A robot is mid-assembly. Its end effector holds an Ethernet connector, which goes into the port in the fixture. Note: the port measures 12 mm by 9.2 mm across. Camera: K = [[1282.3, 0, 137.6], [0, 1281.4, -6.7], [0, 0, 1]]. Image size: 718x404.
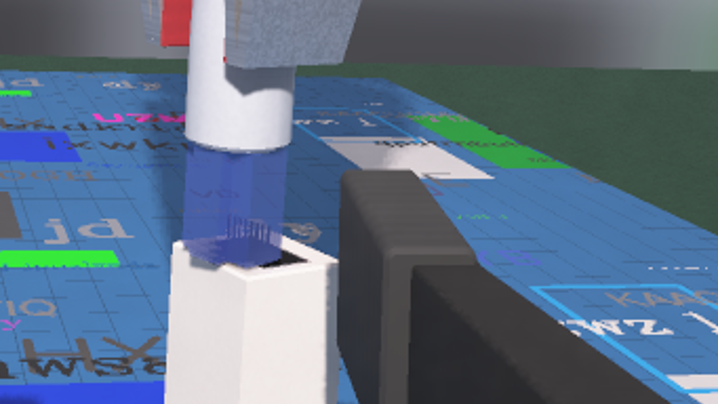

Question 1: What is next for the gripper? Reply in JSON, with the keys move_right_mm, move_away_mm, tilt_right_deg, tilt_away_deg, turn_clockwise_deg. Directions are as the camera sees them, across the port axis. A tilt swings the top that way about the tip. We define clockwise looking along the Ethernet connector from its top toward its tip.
{"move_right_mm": 3.6, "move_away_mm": 3.3, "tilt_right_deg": 0, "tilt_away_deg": 0, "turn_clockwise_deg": 12}
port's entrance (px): (258, 251)
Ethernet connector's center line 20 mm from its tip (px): (239, 104)
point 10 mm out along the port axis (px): (262, 178)

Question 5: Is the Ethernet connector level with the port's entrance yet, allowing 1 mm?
yes
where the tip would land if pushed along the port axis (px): (230, 256)
